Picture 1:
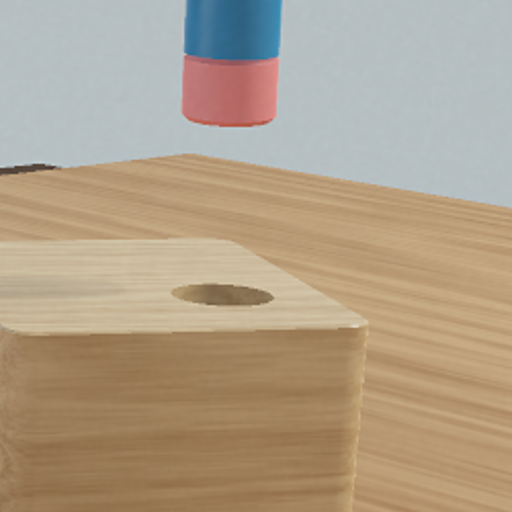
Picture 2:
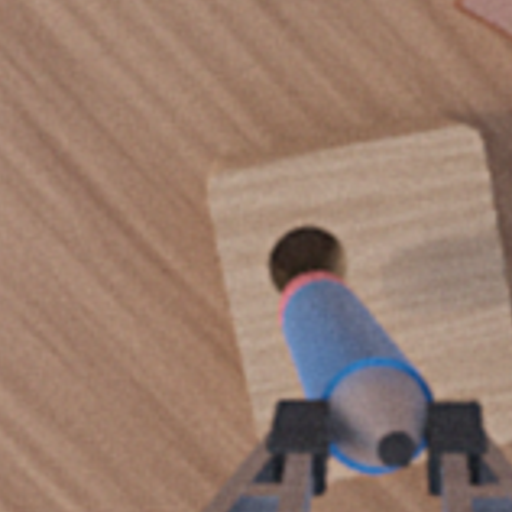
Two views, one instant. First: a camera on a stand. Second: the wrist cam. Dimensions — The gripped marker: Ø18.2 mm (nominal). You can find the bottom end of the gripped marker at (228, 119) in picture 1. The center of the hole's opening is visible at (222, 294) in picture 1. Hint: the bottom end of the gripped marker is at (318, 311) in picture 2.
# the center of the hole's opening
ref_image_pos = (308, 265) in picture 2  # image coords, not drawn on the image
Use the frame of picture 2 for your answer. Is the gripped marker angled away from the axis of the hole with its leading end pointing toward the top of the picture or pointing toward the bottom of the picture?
down
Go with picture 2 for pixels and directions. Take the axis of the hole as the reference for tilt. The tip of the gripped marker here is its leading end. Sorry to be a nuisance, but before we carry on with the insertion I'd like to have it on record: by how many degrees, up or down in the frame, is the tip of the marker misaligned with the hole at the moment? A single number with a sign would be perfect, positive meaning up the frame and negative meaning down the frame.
-3°
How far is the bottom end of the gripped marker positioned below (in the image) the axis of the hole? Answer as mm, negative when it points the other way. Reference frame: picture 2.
4.8
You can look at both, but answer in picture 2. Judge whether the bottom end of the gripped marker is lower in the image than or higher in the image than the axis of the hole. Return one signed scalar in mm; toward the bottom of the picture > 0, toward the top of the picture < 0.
4.8
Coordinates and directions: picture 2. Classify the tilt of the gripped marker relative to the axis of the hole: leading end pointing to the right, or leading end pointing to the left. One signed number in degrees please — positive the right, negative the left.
-1
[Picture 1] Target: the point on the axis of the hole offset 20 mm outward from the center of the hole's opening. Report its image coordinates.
(228, 192)
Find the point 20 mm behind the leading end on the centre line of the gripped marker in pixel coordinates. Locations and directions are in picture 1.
(233, 12)
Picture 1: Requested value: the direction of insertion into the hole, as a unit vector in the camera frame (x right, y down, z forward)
[-0.04, 0.94, 0.34]
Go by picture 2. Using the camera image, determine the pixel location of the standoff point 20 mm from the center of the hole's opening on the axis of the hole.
(313, 280)
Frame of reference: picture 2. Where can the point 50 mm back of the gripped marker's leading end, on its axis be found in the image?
(341, 353)
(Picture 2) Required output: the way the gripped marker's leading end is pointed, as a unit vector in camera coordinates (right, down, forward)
[-0.17, -0.13, 0.98]
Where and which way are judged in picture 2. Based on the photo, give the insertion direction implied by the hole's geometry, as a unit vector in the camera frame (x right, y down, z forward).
[-0.15, -0.18, 0.97]
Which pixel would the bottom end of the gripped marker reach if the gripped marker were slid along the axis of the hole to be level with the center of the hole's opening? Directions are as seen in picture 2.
(308, 284)
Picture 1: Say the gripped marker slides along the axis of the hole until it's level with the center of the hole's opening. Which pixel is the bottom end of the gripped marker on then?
(218, 289)
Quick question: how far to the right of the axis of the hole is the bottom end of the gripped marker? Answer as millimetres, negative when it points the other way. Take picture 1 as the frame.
-0.9
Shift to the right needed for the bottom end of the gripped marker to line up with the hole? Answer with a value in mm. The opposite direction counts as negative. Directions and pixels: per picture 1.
0.9
